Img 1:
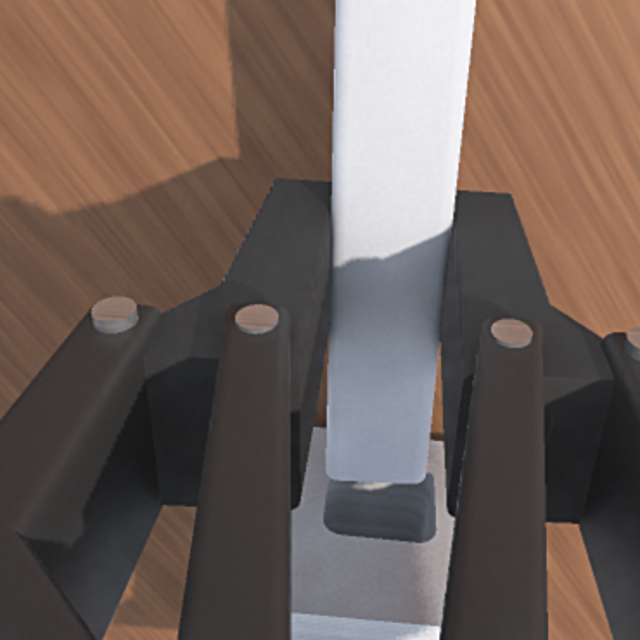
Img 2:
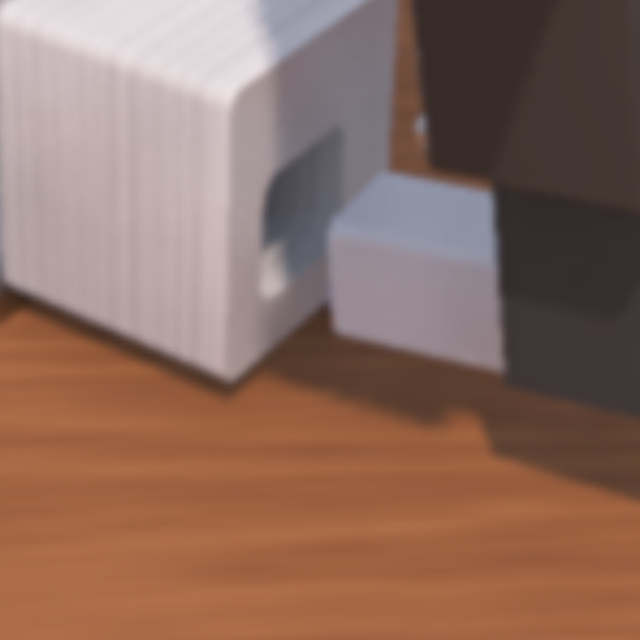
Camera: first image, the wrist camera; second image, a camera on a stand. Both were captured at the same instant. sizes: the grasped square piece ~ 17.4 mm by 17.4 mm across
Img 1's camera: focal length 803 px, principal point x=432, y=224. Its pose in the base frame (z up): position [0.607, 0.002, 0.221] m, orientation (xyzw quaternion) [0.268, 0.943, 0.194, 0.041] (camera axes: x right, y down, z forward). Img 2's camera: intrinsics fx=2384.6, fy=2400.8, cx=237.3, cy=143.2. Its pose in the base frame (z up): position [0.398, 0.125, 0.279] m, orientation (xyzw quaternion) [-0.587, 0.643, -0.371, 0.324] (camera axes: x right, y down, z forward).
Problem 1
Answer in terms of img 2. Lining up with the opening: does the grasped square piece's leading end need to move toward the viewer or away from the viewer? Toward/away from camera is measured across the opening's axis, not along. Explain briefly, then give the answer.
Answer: Img 2: leading end at x=358, y=251, opening at x=303, y=212
Img 1: leading end at x=377, y=447, opening at x=381, y=497
Let g be the gap along the axis, d the offset away from img 2's camera, and s the offset downward in img 2
s ≈ 2.1 mm
In img 2 it looks 8.7 mm out along the axis: 0.89 g + 0.45 d = 8.7
In img 1 it looks -2.2 mm across the axis (right is positive): -0.85 d + 0.53 s = -2.2
Solving: g = 7.8 mm, d = 3.9 mm
Final answer: Toward
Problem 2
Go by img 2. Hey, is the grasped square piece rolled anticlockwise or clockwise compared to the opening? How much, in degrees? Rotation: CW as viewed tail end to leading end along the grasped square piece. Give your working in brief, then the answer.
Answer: Across its leading end, its midline runs from x=354, y=198 to x=361, y=303
Matched to the opening, that would run from x=354, y=198 to x=361, y=303
So it's rolled about 0°
Final answer: 0°
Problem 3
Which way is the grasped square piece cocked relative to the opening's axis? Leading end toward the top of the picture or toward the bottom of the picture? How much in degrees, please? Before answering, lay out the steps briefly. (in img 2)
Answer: Leading end at x=358, y=251
10 mm back along its center line: x=425, y=265
If it were straight, that would be at x=422, y=276
The difference has a component of 10.8 px toward the top of the picture
At about 7.6 px/mm, that's 10.8 / 7.6 = 1.4 mm
Its tail end leans asin(1.4 / 10) = 8° that way, so its leading end points toward the bottom of the picture
Final answer: Down, 8°
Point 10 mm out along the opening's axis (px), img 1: x=388, y=453
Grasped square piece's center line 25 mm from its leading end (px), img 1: x=384, y=338
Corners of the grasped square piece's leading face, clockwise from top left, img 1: x=337, y=414, x=421, y=418, x=421, y=484, x=328, y=479
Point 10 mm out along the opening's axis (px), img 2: x=366, y=237
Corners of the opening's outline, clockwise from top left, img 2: x=263, y=181, x=346, y=118, x=340, y=242, x=259, y=308
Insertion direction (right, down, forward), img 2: [-0.82, -0.31, 0.48]
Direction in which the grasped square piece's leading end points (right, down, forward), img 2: [-0.86, -0.17, 0.48]
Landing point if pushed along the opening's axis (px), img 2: x=309, y=232
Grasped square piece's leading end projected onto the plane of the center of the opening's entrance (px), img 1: x=372, y=481
